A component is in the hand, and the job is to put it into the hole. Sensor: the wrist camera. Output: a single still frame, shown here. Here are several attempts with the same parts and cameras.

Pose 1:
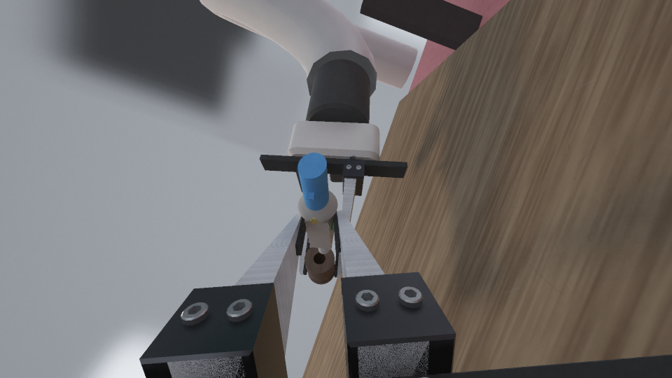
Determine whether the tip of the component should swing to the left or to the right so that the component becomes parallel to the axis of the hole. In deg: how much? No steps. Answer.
0°

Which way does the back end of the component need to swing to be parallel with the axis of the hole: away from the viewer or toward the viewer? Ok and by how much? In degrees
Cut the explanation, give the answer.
0°

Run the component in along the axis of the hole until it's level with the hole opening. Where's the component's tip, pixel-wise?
(325, 258)

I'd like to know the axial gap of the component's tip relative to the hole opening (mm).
13.6 mm

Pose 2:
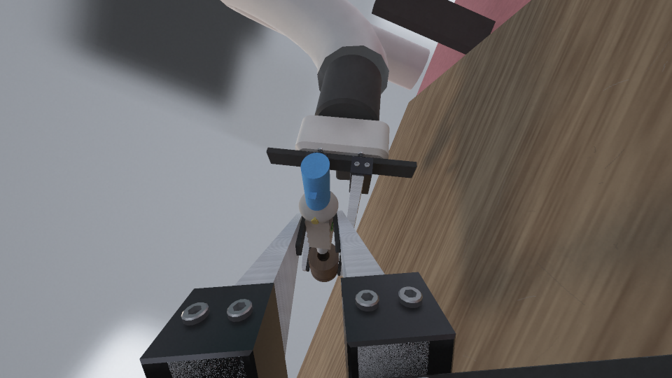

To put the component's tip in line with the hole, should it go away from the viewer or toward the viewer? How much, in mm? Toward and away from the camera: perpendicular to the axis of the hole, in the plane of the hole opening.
Toward, 0.3 mm

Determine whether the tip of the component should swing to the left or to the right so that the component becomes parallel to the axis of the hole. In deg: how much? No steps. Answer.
0°

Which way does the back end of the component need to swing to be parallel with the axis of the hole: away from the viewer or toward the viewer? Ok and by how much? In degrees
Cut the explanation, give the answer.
0°

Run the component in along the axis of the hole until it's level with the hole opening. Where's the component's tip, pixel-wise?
(323, 254)

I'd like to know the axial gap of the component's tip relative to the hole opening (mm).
8.5 mm

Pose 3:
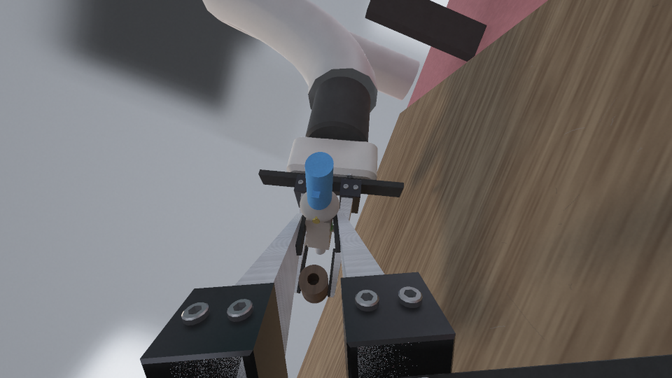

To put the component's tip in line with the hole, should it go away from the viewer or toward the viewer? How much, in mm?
Toward, 8.2 mm

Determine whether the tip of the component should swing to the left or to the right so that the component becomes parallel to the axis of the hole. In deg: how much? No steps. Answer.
Right, 2°

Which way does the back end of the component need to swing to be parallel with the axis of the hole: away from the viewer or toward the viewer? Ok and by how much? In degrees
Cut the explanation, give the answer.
0°

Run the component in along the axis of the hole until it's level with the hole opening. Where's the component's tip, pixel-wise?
(321, 265)

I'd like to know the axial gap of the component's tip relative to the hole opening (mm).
25.0 mm

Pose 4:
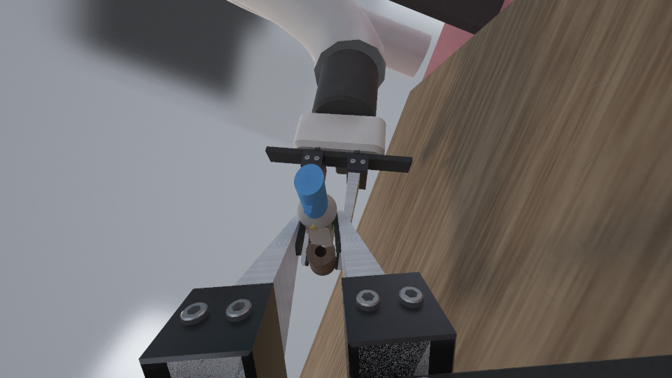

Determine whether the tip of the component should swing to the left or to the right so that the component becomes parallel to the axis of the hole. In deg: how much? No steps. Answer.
Left, 2°

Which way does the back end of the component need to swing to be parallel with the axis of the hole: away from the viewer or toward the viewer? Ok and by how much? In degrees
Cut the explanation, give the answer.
Away, 5°

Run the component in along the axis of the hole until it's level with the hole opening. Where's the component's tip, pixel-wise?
(327, 251)

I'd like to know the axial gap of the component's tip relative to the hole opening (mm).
14.4 mm

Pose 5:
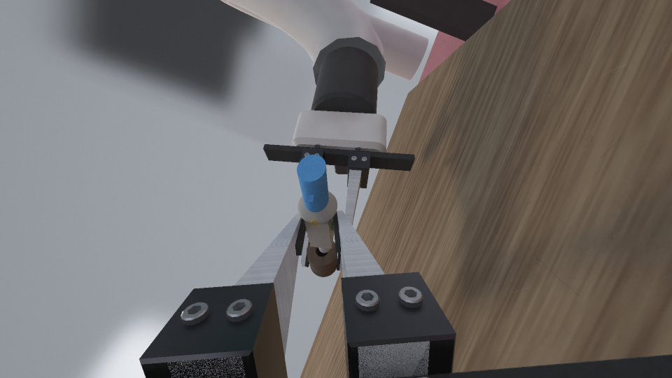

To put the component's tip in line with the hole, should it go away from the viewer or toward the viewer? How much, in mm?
Away, 1.6 mm

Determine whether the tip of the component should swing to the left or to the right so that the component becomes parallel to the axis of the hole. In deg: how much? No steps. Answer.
Left, 1°

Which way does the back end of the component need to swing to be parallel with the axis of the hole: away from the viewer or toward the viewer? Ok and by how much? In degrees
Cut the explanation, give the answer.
0°

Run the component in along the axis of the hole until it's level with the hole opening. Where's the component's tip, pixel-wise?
(325, 252)

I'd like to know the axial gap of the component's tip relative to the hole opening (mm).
7.3 mm

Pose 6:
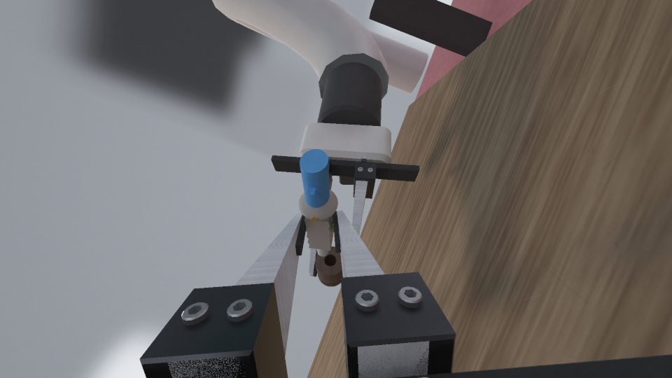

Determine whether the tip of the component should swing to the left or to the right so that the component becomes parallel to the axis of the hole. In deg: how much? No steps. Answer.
Right, 1°

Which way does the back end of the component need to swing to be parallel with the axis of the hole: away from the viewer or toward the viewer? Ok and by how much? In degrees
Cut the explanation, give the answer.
Toward, 2°

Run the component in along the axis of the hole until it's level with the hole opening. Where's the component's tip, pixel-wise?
(324, 260)

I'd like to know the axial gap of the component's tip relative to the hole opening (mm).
13.5 mm

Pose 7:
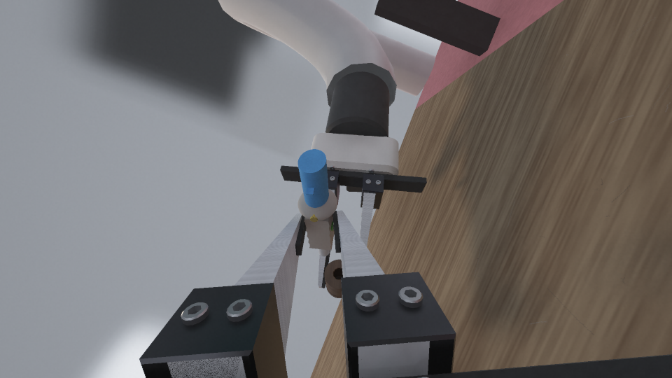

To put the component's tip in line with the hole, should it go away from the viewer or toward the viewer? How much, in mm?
Toward, 6.2 mm

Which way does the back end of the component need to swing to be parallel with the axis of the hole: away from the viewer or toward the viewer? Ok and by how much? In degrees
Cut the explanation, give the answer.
Toward, 3°

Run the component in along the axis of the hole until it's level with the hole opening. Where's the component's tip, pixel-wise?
(326, 265)

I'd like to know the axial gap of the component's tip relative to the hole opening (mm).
23.2 mm

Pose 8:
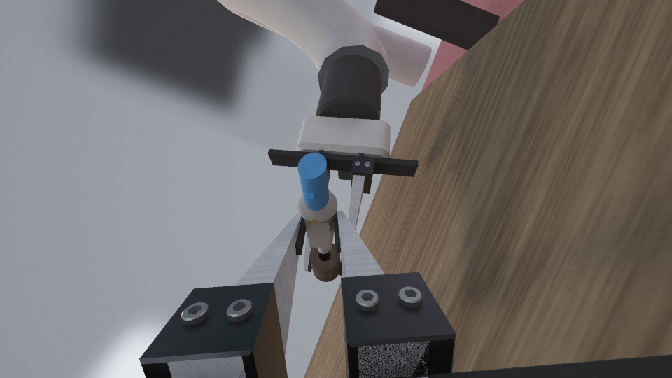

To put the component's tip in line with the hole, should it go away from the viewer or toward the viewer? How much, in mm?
0.0 mm

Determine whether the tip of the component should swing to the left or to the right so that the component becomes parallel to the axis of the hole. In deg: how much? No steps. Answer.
0°

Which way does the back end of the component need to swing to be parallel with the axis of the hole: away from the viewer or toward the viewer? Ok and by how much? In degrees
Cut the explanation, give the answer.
0°

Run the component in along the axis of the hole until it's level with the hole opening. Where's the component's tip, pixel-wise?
(324, 255)

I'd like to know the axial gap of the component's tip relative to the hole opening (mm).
9.1 mm
